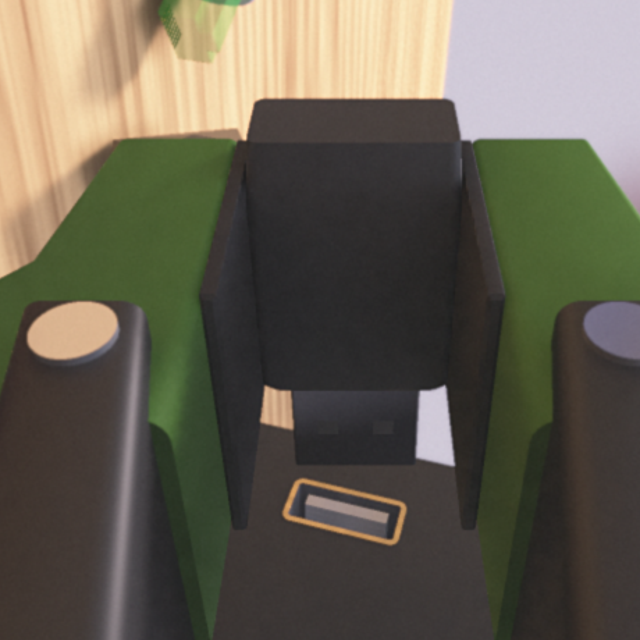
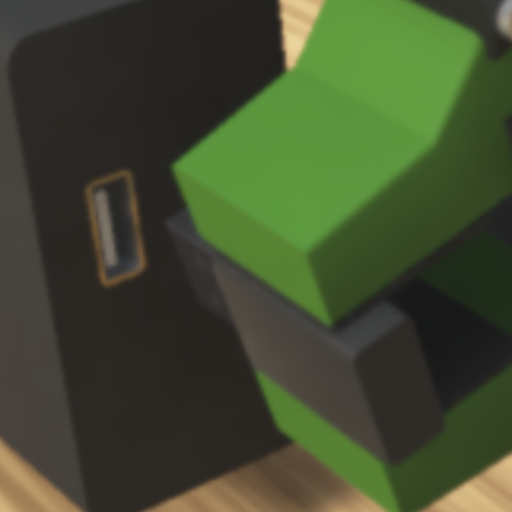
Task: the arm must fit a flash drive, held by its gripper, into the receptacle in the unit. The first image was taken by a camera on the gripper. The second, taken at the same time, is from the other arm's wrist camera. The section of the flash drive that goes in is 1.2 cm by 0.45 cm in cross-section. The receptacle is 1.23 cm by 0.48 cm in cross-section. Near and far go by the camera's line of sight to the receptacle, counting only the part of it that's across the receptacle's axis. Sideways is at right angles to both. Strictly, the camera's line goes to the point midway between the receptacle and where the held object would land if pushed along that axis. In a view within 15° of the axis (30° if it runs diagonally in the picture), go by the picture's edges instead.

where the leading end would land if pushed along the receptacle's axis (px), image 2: (133, 209)
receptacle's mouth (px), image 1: (344, 510)
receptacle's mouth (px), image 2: (116, 228)
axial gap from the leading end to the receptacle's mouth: 13.9 mm
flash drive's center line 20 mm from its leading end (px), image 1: (354, 295)
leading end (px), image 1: (355, 449)
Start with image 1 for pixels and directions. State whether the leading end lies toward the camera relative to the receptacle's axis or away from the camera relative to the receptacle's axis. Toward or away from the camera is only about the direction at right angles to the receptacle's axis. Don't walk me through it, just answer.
toward
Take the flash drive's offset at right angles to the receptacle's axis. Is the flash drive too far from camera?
No
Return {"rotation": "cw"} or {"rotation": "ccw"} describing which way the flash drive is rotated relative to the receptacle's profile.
{"rotation": "ccw"}
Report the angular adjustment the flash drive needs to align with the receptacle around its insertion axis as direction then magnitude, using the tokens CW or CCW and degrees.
CW 14.6
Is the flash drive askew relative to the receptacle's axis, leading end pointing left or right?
right
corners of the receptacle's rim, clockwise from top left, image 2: (90, 187), (126, 174), (141, 267), (105, 281)
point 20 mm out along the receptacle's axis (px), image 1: (349, 386)
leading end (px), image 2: (197, 251)
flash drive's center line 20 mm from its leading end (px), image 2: (300, 323)
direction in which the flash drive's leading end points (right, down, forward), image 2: [-0.57, -0.43, 0.70]
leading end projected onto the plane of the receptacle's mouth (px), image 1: (352, 532)
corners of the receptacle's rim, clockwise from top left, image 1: (300, 482), (401, 506), (392, 541), (287, 515)
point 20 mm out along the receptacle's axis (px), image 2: (209, 290)
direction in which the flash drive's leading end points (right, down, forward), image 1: [0.00, 0.81, 0.59]
